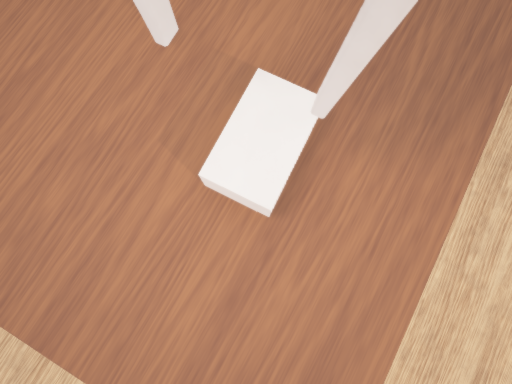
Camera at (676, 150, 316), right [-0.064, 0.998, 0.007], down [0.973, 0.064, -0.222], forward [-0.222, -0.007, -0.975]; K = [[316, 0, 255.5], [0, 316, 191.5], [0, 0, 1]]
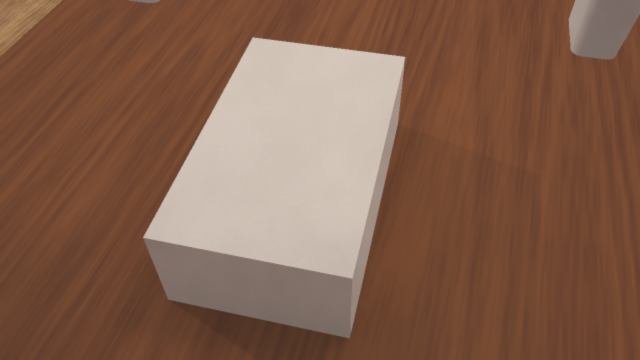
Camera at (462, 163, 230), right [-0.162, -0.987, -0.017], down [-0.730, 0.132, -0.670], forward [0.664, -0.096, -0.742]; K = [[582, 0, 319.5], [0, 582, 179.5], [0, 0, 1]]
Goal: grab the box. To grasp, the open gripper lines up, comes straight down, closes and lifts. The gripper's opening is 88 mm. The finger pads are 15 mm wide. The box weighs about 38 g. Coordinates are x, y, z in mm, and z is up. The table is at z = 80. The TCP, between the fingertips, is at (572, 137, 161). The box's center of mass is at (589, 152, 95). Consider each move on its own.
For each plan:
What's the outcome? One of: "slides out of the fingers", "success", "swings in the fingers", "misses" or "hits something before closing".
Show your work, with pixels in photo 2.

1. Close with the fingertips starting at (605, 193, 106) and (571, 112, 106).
Open fingertips: (160, 126) and (439, 172)
Their height above the table: 26 mm
Way in: clear.
The fingers overlap it by 5 mm from their tips.
Width at the pads: 54 mm
Once gripped, the pads press on it head-on.
Weight: about 38 g
Center of mass: (295, 169), 1 mm horizontally from the middle of where it's gripped
The pads can hold that.
Answer: success

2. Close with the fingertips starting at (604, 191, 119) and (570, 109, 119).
Open fingertips: (156, 96) and (455, 139)
Their height above the table: 39 mm
Way in: clear.
Between the pads: nothing. They close 8 mm short of it.
Answer: misses

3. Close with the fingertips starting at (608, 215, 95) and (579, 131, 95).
Open fingertips: (99, 154) and (365, 183)
Their height above the table: 15 mm
Way in: a finger hits the box at (378, 168).
Answer: hits something before closing

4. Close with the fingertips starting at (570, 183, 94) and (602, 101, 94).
Open fingertips: (200, 232) and (437, 125)
Their height above the table: 14 mm
Way in: a finger hits the box at (160, 207).
Answer: hits something before closing

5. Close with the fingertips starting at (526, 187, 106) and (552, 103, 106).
Open fingertips: (178, 355) and (491, 217)
Their height above the table: 26 mm
Way in: clear.
The fingers overlap it by 5 mm from their tips.
They meet a corner or a slope.
That's too steep for friction to hold.
Answer: slides out of the fingers
